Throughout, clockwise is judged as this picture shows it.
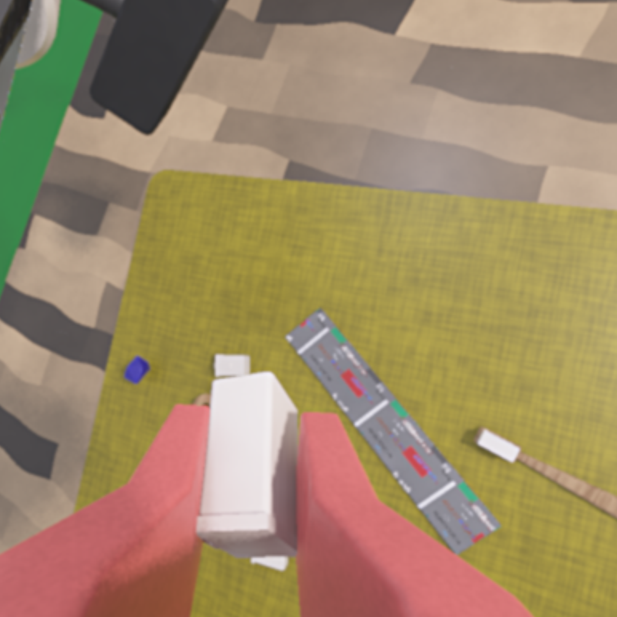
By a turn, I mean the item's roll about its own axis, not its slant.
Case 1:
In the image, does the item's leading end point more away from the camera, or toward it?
away
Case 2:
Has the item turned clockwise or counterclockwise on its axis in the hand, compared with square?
counterclockwise
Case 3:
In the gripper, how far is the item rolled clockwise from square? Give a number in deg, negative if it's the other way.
-22
